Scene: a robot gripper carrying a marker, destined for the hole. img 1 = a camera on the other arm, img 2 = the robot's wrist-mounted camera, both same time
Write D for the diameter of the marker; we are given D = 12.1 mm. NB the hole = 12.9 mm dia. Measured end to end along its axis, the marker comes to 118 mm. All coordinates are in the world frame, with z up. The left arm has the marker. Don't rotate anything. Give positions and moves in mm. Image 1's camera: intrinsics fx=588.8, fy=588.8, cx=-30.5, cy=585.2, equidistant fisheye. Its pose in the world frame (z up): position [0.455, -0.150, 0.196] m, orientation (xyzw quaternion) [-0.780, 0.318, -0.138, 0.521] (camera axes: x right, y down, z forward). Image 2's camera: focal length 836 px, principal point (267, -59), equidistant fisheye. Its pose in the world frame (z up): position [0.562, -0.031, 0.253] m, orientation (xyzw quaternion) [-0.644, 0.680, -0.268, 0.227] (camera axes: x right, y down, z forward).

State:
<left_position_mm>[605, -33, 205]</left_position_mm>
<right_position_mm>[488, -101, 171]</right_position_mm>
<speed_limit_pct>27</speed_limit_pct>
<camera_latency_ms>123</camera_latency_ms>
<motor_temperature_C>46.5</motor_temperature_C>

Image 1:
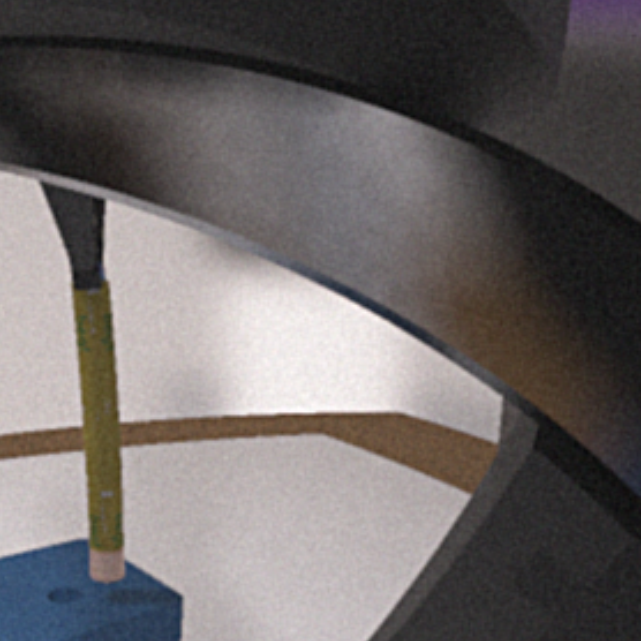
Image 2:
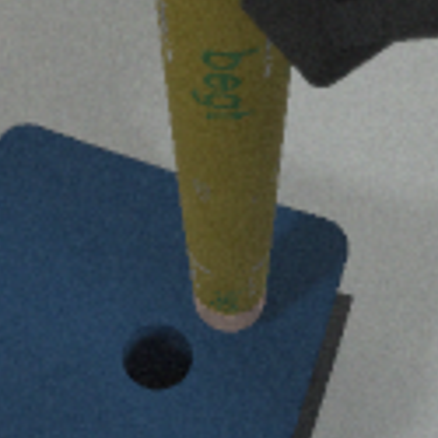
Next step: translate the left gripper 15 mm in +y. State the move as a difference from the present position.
[0, 15, 0]
